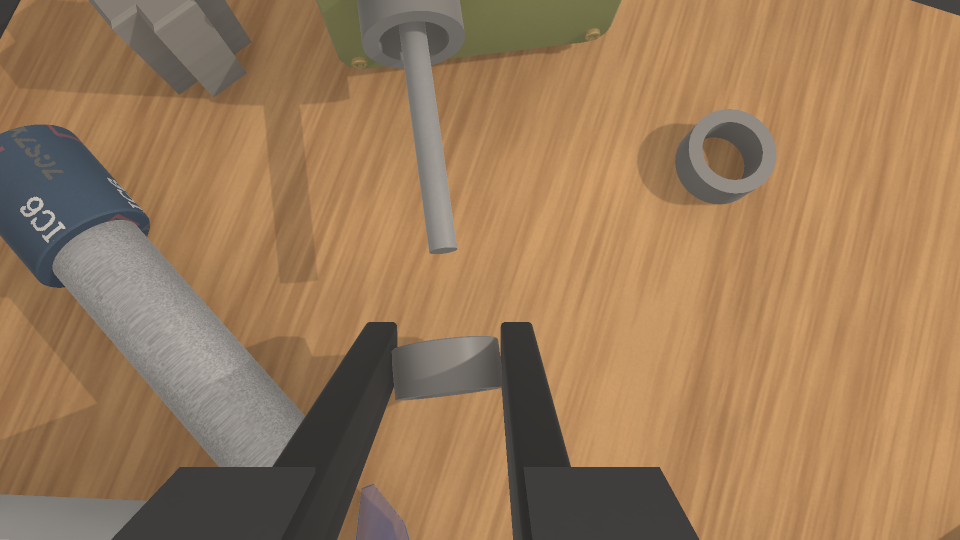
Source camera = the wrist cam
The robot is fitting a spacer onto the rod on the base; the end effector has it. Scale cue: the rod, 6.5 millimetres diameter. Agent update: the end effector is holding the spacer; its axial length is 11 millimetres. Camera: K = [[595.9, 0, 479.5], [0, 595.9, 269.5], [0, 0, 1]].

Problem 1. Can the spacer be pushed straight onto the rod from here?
Not yet. Tilt the spacer's tail end 4° further from the camera, pivoting on its leading end. Shift the spacer 6.7 mm nearer to the camera. Then push it straight on.
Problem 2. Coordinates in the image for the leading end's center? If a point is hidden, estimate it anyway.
(444, 344)
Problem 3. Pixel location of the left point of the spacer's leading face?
(391, 351)
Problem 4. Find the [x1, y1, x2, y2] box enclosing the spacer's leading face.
[391, 335, 497, 353]
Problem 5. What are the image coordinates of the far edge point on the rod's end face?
(443, 253)
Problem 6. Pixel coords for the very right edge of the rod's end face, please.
(457, 248)
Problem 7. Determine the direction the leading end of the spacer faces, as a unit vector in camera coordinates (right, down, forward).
[-0.12, -0.96, 0.23]
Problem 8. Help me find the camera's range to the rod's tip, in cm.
13.7 cm
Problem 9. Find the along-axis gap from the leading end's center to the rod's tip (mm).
20.9 mm
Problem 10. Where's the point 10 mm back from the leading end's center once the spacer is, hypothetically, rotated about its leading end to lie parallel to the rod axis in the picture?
(450, 388)
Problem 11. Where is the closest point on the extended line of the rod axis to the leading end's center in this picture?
(456, 341)
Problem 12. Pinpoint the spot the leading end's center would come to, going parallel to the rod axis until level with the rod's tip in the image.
(433, 258)
